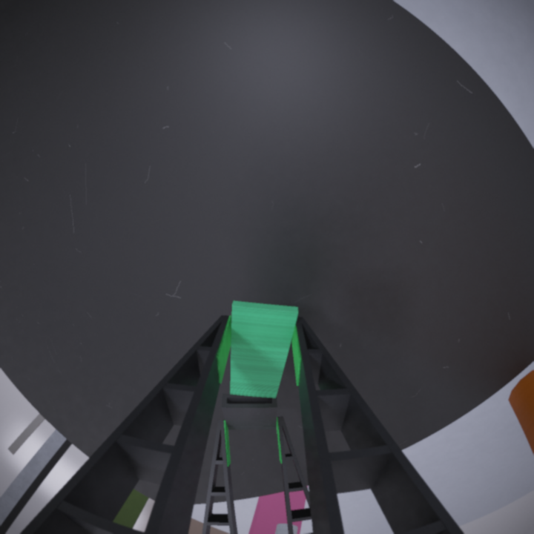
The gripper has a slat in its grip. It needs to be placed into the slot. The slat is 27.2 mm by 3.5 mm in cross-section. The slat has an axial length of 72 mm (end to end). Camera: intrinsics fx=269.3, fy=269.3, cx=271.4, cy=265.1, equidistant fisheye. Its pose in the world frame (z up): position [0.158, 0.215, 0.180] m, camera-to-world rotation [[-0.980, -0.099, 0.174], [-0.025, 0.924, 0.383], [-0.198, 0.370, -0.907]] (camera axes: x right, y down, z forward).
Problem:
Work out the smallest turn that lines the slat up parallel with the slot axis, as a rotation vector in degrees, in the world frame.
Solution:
[-1, 1, 6]
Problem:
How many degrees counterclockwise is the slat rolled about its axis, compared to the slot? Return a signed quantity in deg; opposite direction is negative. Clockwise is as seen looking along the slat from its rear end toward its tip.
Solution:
-3
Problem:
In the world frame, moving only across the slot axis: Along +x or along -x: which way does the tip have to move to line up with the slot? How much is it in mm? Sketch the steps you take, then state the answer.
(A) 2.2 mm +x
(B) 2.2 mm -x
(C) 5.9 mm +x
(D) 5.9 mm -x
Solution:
Move right ≈ -2.8 mm, along [-0.95, -0.04, -0.32]
Move to the far side ≈ -1.4 mm, along [0.32, -0.18, -0.93]
x: -2.8 × -0.95 + -1.4 × 0.32 = 2.2 mm
Answer: A
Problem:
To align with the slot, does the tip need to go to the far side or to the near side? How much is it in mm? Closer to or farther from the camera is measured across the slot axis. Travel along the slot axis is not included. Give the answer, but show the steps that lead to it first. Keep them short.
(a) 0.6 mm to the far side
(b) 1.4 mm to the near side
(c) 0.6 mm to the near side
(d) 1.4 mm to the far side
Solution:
Tip at (253, 393), slot at (249, 400)
Gap along the axis ≈ 6.0 mm
Pushed straight in, it lands at (253, 398)
Its miss has a component of 1.9 px to the far side
Scale that way ≈ 1.37 px/mm
Offset = 1.9 / 1.37 = 1.4 mm
Answer: b
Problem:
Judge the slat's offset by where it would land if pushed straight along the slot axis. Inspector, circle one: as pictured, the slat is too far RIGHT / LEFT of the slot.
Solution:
Right
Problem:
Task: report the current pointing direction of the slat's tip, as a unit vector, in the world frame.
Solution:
[0.13, 0.98, -0.16]
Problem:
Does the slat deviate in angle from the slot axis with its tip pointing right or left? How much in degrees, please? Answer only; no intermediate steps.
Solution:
6 deg left
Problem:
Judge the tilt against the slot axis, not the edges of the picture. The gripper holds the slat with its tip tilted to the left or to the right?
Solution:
The tip is tilted to the left.
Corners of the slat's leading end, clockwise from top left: (230, 389), (275, 393), (275, 398), (230, 394)
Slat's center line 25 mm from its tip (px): (256, 371)
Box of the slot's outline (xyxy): [226, 397, 272, 403]
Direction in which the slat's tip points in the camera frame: [-0.12, 0.83, 0.54]
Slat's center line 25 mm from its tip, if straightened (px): (251, 371)
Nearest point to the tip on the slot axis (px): (248, 396)
